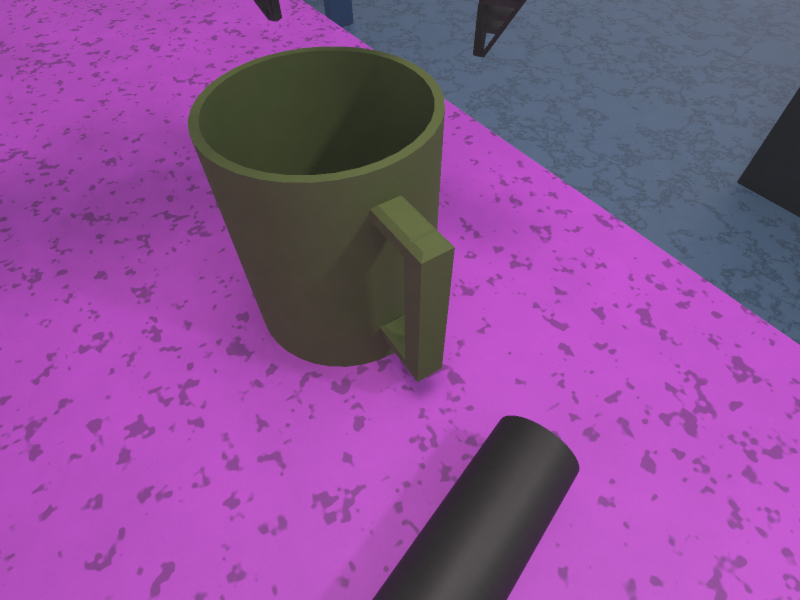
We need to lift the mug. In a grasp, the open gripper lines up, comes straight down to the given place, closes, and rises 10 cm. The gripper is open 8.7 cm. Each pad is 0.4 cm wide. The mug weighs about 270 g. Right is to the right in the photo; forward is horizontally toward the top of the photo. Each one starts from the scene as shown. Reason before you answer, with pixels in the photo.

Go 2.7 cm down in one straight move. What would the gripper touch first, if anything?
Path of the gripper's tip: (371, 35) to (375, 99)
Height above the table: 10.4 cm to 7.6 cm
Nothing is in the way.
Answer: Nothing

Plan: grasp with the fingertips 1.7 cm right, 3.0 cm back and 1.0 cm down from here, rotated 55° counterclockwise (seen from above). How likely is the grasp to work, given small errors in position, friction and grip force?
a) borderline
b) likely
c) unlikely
Open fingertips: (313, 131) and (502, 65)
Their height above the table: 9.4 cm
Way in: clear.
The fingers overlap it by 0.9 cm from their tips.
Width at the pads: 0.2 cm
Once gripped, the pads press on it head-on.
Weight: about 270 g
Center of mass: (344, 237), 4.2 cm horizontally from the middle of where it's gripped
The pads can hold that.
Answer: b
